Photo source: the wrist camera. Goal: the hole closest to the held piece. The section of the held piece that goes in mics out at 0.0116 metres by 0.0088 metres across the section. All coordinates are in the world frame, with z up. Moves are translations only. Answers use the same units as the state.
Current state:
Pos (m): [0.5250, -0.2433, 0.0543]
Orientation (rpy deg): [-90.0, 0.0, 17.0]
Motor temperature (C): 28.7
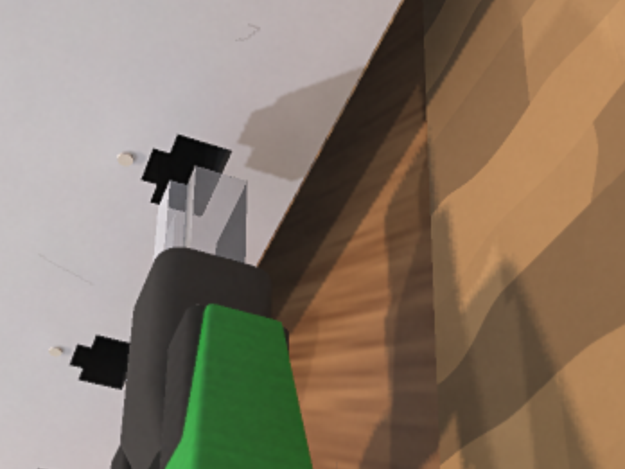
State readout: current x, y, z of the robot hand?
[0.5250, -0.2433, 0.0543]
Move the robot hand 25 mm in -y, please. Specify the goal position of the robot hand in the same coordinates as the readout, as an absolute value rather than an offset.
[0.5250, -0.2683, 0.0543]
